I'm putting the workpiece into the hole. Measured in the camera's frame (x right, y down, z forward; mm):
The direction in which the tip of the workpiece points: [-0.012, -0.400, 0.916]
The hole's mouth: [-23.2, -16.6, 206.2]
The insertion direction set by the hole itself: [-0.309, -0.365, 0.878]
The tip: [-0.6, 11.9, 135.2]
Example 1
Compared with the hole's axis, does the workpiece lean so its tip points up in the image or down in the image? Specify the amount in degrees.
1 degree up
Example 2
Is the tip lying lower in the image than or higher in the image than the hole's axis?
Higher
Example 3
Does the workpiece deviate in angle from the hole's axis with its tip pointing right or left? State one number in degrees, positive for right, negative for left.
+17
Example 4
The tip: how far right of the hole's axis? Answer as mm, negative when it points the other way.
-2.1
